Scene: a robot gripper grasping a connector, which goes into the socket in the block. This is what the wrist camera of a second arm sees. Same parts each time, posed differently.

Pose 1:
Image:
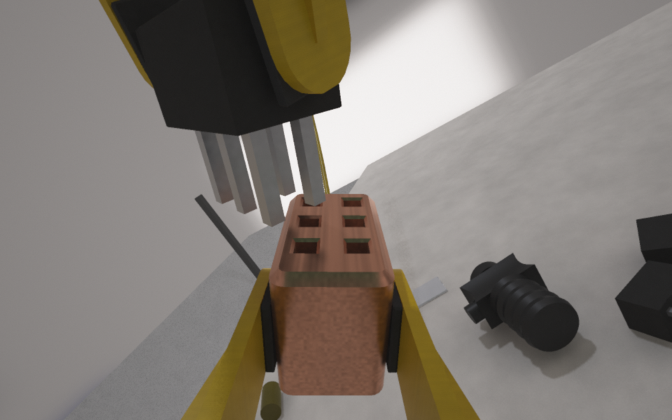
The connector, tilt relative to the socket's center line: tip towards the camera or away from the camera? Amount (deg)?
towards, 2°
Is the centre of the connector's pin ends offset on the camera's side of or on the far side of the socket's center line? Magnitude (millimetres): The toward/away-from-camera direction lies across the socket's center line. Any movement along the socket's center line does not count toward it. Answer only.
far side, 2 mm
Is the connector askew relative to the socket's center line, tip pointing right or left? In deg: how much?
right, 8°
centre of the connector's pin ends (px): (267, 201)
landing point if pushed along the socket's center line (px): (269, 219)

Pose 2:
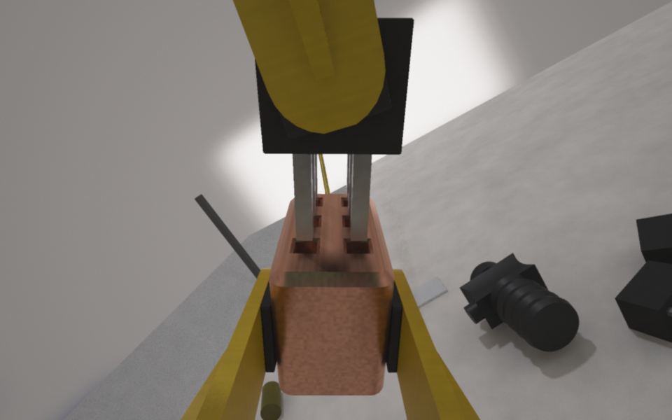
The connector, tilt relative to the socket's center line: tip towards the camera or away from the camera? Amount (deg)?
0°
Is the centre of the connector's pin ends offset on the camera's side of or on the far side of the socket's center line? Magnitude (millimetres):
0 mm
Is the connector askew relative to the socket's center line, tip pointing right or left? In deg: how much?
0°
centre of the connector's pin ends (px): (331, 212)
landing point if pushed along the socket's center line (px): (331, 221)

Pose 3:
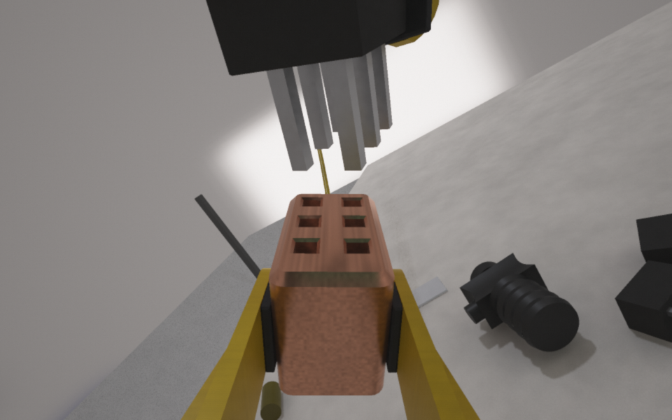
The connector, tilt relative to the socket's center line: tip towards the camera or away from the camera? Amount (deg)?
away, 5°
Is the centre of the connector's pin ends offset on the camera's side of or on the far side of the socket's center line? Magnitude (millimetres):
far side, 1 mm
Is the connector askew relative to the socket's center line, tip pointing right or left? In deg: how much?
right, 10°
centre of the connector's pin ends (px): (347, 145)
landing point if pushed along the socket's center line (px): (345, 219)

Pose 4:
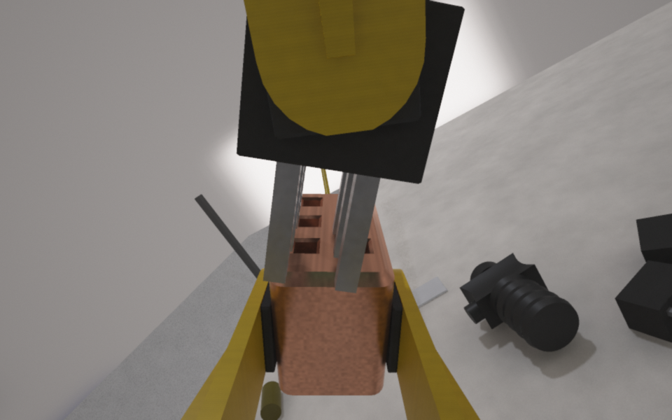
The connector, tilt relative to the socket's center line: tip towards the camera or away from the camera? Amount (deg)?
towards, 7°
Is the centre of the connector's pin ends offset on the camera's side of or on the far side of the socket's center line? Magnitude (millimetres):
camera's side, 19 mm
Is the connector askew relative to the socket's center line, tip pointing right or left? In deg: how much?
left, 9°
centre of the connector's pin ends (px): (313, 250)
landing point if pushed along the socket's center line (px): (313, 263)

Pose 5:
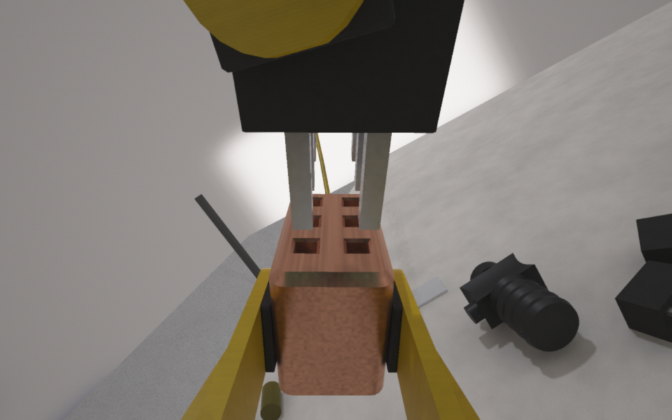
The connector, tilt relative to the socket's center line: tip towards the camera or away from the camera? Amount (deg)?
away, 13°
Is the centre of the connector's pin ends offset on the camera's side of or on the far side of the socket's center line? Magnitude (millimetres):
camera's side, 11 mm
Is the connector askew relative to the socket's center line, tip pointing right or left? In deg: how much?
0°
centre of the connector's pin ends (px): (334, 186)
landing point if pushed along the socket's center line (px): (334, 244)
